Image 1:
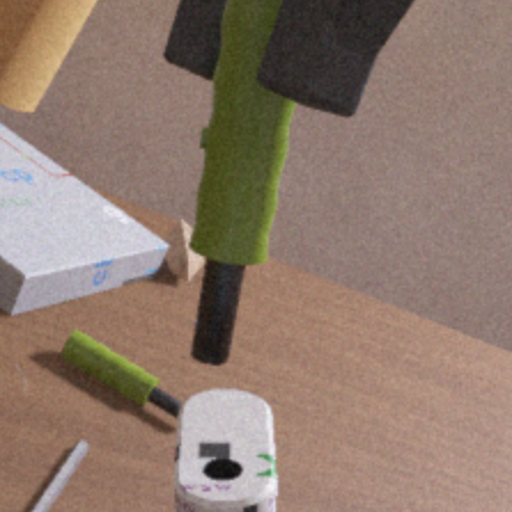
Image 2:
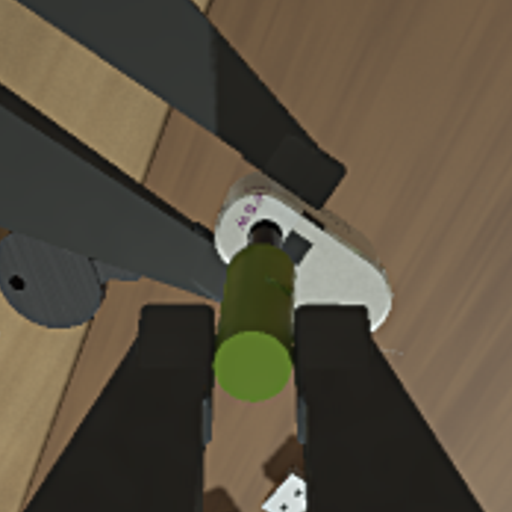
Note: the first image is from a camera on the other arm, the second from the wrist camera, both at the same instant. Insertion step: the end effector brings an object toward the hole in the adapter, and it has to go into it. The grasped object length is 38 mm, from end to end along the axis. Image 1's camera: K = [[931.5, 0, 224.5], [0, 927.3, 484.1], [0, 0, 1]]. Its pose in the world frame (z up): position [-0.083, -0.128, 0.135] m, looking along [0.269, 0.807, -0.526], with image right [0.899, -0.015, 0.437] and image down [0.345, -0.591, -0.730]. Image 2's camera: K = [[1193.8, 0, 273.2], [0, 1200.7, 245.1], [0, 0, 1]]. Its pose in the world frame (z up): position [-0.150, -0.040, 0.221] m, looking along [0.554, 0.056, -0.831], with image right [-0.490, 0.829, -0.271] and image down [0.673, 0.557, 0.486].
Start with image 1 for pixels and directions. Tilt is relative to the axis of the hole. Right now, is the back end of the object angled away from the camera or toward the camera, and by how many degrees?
Away from the camera, 5 degrees

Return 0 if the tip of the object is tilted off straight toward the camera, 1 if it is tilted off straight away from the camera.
0

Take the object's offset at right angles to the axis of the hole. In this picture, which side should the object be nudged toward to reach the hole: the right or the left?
It should be nudged toward the right.

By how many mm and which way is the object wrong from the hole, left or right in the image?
1.5 mm left

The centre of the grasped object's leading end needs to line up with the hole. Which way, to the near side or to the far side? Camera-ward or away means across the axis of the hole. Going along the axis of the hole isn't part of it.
Far side

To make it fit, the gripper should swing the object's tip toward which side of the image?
Right

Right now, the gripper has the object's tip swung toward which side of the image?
Left
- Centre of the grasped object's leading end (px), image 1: (209, 357)
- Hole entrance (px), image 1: (222, 469)
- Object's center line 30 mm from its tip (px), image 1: (256, 82)
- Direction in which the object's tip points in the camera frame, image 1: [-0.17, 0.86, 0.48]
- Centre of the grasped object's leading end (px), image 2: (264, 242)
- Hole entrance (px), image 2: (265, 236)
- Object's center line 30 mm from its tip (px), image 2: (255, 335)
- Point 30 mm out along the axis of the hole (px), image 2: (261, 273)
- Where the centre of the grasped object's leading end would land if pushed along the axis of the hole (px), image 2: (266, 224)
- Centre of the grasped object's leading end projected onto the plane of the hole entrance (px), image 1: (210, 473)
